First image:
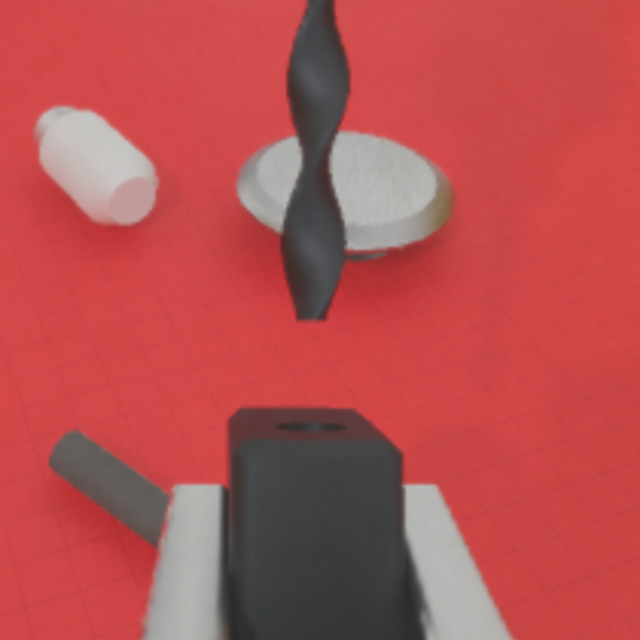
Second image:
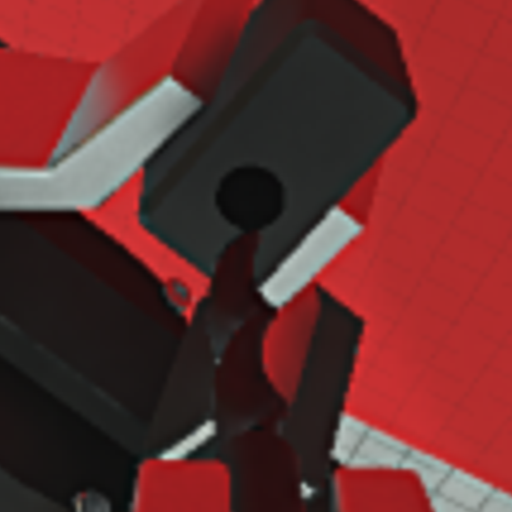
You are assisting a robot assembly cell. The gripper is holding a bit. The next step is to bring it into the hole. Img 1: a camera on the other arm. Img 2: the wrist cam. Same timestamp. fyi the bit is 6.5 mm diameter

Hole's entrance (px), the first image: [311, 426]
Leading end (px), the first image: [311, 321]
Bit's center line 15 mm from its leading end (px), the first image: [315, 169]
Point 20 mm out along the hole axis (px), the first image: [311, 223]
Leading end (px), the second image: [237, 254]
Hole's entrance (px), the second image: [250, 197]
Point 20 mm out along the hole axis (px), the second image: [252, 287]
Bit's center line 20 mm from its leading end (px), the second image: [246, 358]
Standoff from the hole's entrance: 10 mm
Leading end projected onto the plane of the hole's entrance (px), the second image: [236, 210]
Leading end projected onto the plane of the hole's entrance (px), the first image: [311, 429]

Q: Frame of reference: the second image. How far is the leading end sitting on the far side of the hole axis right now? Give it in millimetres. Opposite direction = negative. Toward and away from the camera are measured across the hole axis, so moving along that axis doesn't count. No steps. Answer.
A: 1

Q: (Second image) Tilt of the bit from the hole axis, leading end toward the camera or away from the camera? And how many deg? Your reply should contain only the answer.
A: 0 degrees

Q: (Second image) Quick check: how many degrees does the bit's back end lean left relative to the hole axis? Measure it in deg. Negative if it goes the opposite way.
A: -2
